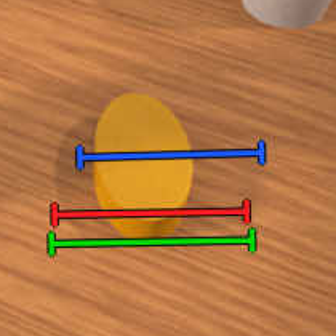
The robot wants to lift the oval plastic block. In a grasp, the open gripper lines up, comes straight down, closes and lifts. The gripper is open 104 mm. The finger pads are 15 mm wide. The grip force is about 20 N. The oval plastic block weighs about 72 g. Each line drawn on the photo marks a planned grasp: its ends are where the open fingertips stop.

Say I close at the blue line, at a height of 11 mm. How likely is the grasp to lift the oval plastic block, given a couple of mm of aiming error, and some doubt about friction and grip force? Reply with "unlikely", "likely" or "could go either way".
likely
